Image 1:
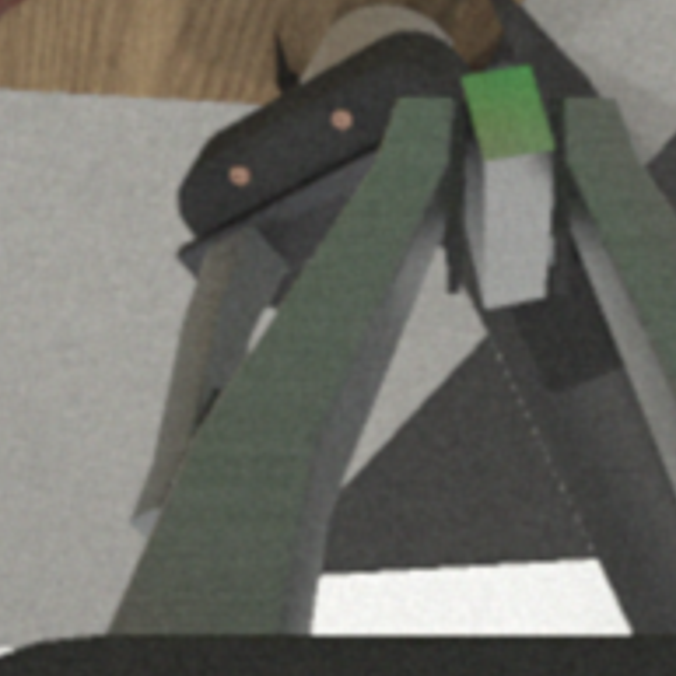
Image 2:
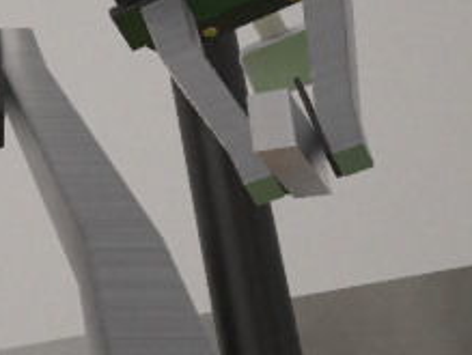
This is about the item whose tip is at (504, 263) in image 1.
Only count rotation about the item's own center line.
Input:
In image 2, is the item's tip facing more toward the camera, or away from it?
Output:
Toward
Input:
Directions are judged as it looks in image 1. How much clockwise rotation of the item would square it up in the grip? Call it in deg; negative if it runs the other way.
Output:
13
